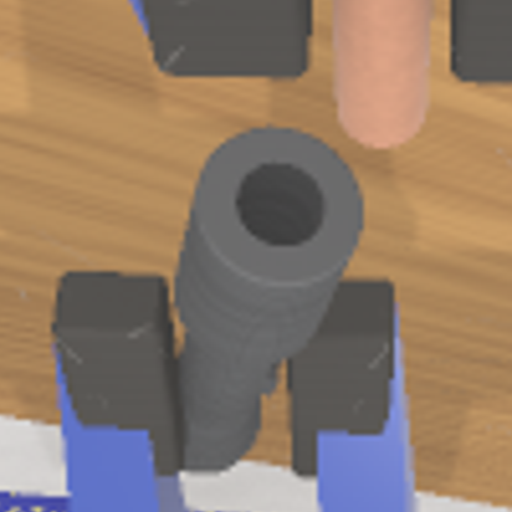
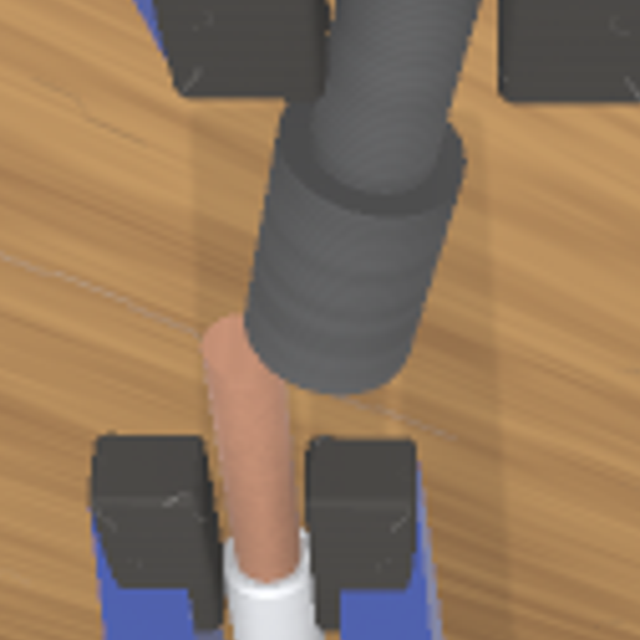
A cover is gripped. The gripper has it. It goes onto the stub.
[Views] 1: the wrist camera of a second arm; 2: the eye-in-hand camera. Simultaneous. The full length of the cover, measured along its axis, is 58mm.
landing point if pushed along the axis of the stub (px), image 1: (275, 161)
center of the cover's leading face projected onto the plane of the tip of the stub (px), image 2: (331, 389)
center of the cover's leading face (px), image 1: (281, 204)
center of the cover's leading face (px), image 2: (327, 331)
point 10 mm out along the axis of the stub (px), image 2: (228, 249)

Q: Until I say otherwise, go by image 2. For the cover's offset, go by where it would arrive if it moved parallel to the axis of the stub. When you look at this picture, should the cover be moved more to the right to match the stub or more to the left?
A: left

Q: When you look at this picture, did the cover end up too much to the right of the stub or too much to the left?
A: right
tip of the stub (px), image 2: (241, 344)

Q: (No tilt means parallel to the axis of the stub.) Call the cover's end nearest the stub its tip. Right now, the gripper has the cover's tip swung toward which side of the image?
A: Left

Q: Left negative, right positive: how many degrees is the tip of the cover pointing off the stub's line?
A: -12°
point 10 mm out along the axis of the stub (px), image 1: (381, 174)
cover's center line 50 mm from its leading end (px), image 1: (205, 416)

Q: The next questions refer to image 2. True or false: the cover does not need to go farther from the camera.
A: False

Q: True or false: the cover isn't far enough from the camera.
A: True
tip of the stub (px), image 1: (381, 106)
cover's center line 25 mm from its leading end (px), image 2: (396, 47)
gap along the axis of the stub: 6.4 mm
